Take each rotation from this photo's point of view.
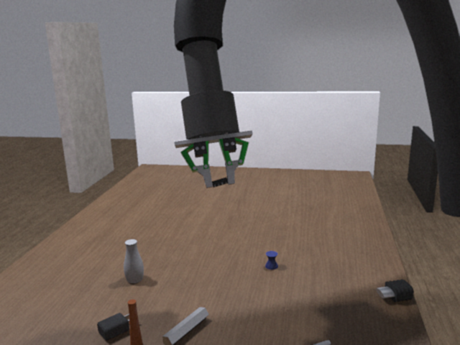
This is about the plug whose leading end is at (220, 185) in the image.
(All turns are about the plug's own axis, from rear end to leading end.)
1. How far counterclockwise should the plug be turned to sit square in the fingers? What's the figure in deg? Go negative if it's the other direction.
-8
